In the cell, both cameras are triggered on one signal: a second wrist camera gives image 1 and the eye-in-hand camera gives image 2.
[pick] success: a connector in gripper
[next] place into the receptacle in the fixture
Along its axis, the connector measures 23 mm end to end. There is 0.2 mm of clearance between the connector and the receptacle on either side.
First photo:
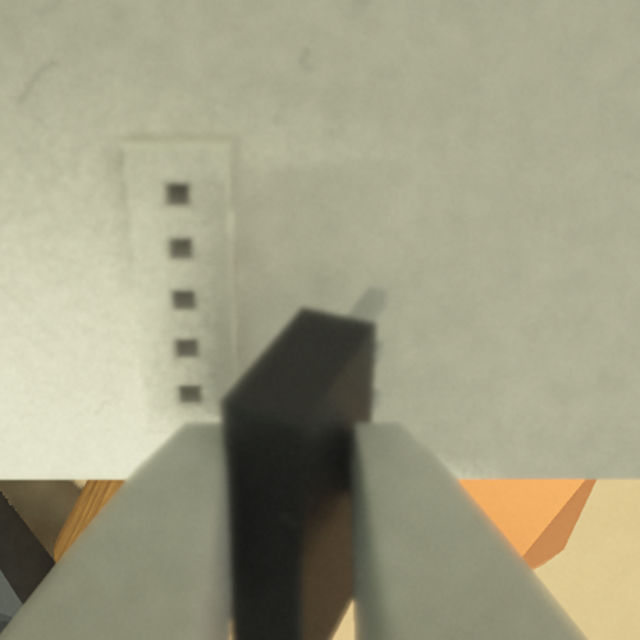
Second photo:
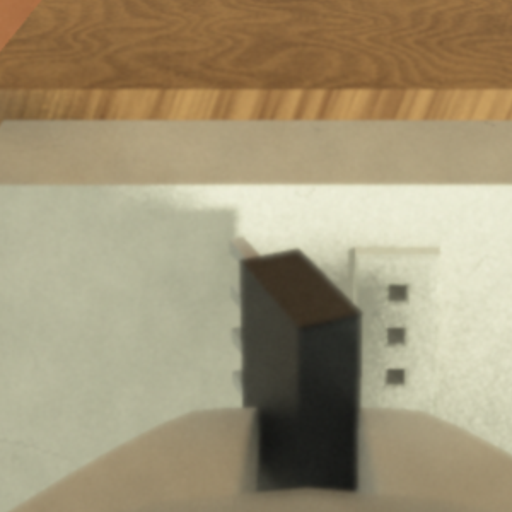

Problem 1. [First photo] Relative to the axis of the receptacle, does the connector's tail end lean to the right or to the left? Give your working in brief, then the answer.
Leading end at (372, 395)
20 mm back along its center line: (280, 537)
If it were straight, that would be at (390, 552)
The difference has a component of 109.7 px to the left
At about 13.59 px/mm, that's 109.7 / 13.59 = 8.1 mm
Its tail end leans asin(8.1 / 20) = 24° that way, so its leading end points to the right
Final answer: Left
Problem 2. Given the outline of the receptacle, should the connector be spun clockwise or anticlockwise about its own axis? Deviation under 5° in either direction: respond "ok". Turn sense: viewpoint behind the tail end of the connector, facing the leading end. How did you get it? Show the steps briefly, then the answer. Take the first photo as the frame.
Across its leading end, its midline runs from (364, 393) to (380, 397)
Matched to the receptacle, that would run from (364, 393) to (380, 397)
So it's rolled about 0°
Final answer: ok
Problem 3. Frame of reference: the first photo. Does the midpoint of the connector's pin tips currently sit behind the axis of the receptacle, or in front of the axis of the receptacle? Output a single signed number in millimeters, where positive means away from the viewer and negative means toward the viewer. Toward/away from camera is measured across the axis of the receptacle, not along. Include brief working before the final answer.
The first photo: leading end at (372, 395), receptacle at (183, 302)
The second photo: leading end at (238, 333), receptacle at (395, 378)
Let g be the gap along the axis, d the offset away from the first photo's camera, and s the offset to the right in the first photo
s ≈ 17.0 mm
In the first photo it looks 5.1 mm out along the axis: 0.5 g + 0.85 d - 0.16 s = 5.1
In the second photo it looks -6.3 mm out along the axis: 0.53 g - 0.83 d - 0.13 s = -6.3
Solving: g = 3.5 mm, d = 7.2 mm
Final answer: 7.2
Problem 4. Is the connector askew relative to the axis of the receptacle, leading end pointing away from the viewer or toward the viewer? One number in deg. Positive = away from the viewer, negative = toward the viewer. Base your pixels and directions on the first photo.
-1
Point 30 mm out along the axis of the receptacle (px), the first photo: (139, 535)
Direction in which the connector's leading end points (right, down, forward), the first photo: [0.40, -0.48, 0.78]
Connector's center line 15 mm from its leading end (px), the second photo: (295, 408)
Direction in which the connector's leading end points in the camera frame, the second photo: [-0.40, -0.27, 0.88]
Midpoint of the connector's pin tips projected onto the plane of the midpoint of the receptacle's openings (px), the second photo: (240, 316)
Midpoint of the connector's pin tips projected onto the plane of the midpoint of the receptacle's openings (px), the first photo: (369, 373)
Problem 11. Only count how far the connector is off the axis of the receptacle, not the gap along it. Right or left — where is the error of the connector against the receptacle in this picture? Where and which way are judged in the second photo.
Left
